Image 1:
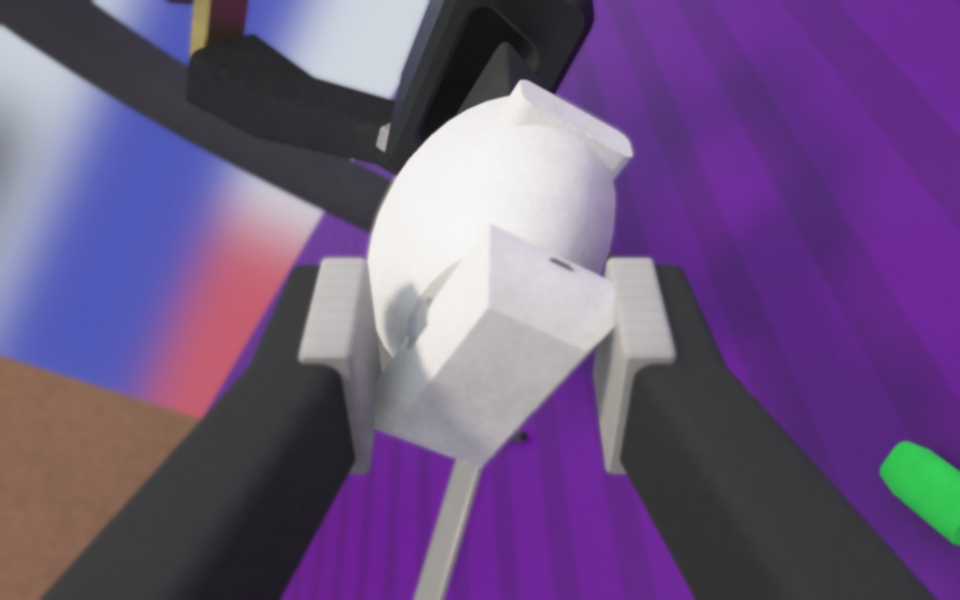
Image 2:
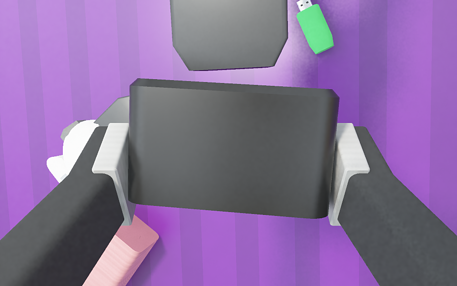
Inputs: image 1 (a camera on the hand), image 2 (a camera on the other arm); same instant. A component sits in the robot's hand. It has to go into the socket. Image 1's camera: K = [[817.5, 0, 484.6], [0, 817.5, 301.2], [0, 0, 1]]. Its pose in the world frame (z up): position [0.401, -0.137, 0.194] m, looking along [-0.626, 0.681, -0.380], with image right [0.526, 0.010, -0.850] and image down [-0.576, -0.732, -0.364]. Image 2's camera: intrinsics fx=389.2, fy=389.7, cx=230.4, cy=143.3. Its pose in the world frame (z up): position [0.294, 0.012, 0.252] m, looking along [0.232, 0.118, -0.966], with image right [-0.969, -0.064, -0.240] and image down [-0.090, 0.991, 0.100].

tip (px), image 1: (487, 105)
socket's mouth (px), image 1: (477, 92)
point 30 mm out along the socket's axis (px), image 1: (470, 182)
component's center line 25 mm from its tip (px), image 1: (487, 170)
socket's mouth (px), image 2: (234, 83)
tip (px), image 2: (233, 68)
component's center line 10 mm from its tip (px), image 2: (231, 32)
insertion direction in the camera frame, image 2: [-0.06, 0.99, 0.15]
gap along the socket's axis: 4.1 mm
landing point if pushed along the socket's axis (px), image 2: (232, 83)
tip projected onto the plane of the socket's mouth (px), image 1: (488, 94)
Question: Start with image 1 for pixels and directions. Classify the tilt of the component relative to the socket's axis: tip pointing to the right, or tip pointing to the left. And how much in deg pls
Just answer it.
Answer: 1° left
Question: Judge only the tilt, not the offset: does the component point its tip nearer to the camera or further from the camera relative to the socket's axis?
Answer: further
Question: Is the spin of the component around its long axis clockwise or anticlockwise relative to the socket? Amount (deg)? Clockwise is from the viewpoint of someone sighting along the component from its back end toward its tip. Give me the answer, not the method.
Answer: 7° clockwise
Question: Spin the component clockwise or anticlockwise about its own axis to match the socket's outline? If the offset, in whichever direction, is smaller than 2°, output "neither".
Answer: anticlockwise
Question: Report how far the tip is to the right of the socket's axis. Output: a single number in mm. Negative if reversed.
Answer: 2.2
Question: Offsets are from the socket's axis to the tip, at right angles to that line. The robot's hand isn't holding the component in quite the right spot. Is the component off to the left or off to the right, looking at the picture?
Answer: It's off to the right.
